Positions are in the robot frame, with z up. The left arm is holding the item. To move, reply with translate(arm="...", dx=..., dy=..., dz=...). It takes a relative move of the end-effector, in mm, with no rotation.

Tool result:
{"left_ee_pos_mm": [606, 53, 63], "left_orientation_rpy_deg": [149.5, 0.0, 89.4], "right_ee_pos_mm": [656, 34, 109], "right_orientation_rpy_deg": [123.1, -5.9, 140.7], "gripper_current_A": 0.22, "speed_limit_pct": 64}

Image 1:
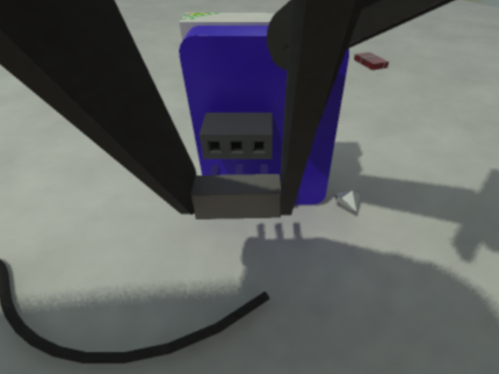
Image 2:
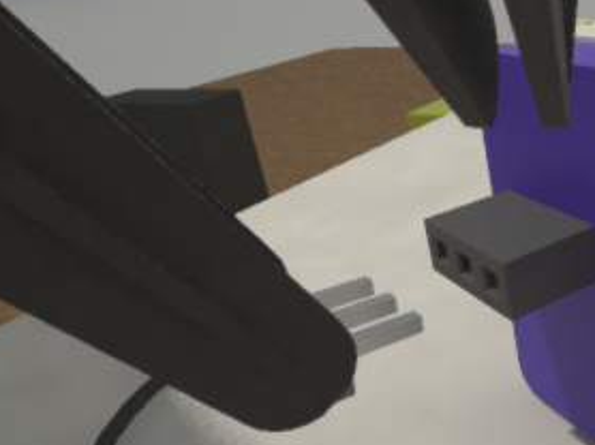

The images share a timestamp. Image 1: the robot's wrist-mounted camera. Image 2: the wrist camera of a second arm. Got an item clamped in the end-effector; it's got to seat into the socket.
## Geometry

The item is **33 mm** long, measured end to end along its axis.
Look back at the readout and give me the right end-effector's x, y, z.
[656, 34, 109]
